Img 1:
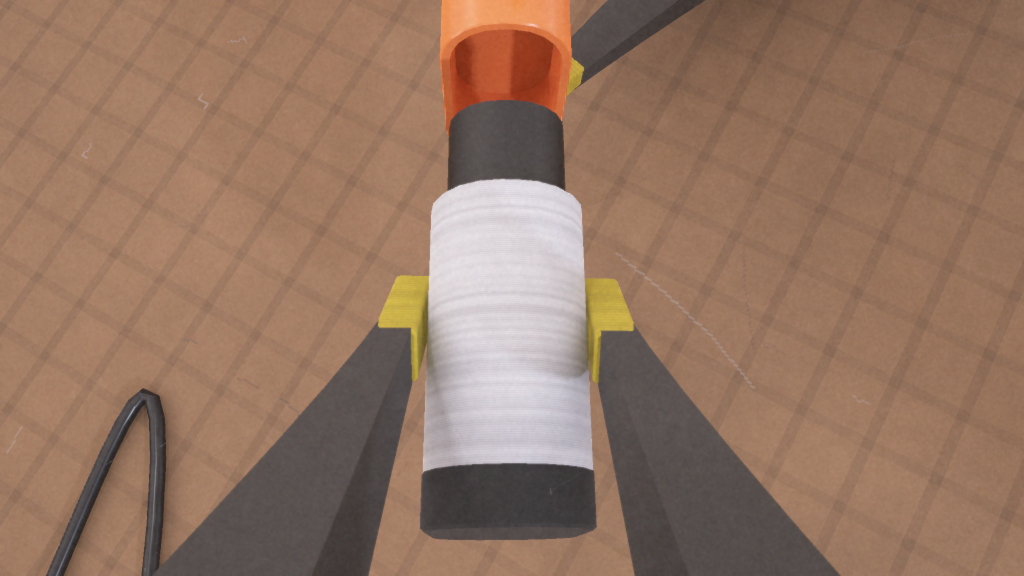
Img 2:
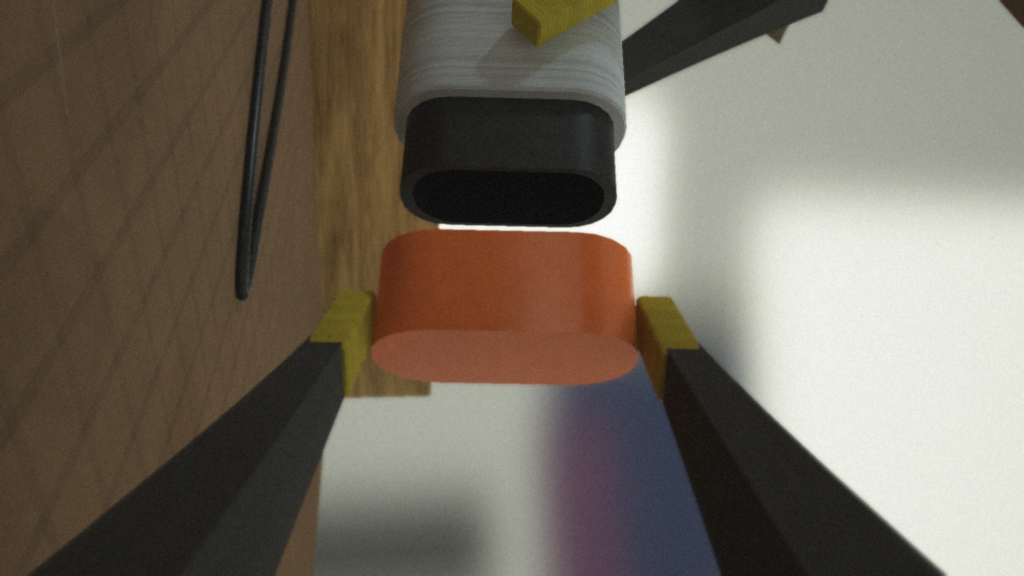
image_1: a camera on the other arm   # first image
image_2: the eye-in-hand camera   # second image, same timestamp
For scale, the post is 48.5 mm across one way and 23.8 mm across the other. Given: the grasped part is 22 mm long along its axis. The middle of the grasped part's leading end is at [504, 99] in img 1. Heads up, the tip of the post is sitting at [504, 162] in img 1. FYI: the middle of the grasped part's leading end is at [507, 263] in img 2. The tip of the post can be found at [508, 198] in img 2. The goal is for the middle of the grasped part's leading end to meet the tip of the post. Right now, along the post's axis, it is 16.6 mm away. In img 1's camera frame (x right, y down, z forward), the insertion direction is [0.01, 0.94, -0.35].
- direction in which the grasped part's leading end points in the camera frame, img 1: [0.01, 0.94, -0.35]
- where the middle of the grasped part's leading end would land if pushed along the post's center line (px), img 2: [508, 198]
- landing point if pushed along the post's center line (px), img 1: [504, 162]
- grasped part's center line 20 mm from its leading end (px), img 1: [504, 29]
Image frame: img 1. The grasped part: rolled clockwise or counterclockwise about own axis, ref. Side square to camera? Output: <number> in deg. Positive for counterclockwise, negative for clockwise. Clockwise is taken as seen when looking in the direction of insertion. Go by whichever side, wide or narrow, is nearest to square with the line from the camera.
1
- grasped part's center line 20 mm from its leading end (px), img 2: [505, 350]
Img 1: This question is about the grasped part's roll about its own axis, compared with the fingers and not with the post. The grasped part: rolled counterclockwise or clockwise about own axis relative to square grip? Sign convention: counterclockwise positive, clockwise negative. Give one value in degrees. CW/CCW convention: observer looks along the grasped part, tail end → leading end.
0
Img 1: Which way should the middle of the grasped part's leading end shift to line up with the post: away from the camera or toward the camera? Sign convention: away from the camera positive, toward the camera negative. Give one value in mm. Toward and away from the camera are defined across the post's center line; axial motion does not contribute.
0.0
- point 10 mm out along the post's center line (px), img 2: [507, 237]
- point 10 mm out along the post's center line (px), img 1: [504, 124]
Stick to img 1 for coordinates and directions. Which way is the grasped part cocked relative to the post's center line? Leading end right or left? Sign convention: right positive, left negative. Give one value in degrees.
0
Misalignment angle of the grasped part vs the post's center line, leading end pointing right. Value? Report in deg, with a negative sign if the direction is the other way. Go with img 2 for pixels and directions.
0
